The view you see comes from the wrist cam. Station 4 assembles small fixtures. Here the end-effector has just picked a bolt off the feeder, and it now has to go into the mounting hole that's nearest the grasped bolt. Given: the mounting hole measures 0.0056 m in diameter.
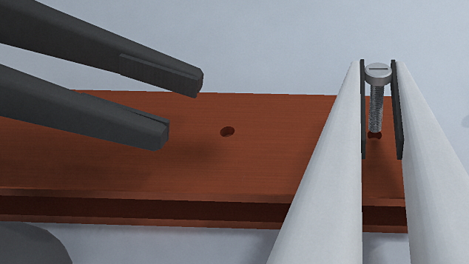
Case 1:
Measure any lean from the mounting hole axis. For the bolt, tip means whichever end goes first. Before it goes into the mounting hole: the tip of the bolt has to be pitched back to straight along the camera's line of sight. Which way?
Away from the lens
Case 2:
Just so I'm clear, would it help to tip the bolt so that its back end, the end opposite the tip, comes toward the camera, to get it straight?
Yes
